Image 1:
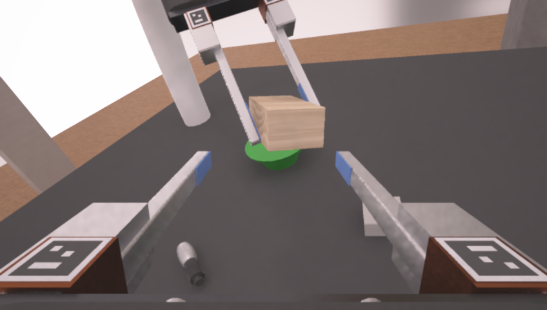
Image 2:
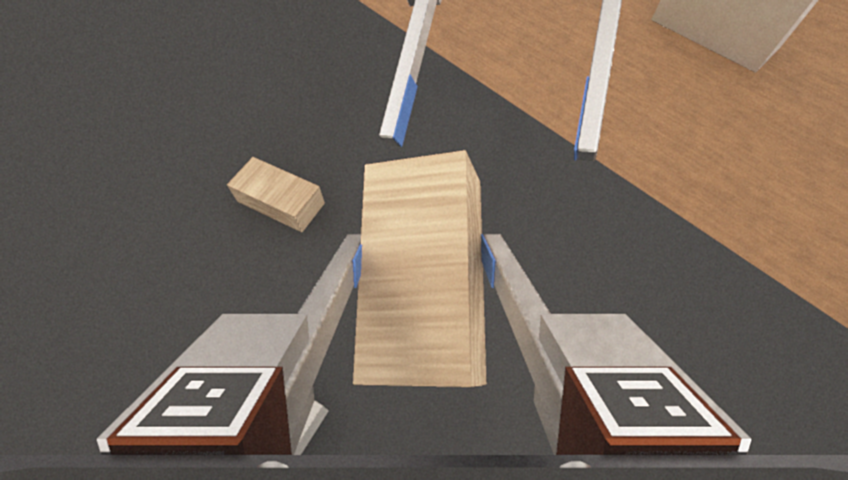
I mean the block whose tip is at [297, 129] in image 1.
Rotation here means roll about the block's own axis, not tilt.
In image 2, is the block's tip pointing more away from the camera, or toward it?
away

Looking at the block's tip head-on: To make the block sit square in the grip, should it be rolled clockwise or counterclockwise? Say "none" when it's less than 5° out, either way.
counterclockwise

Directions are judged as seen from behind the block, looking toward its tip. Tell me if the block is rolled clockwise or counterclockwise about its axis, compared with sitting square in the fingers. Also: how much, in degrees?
18° counterclockwise
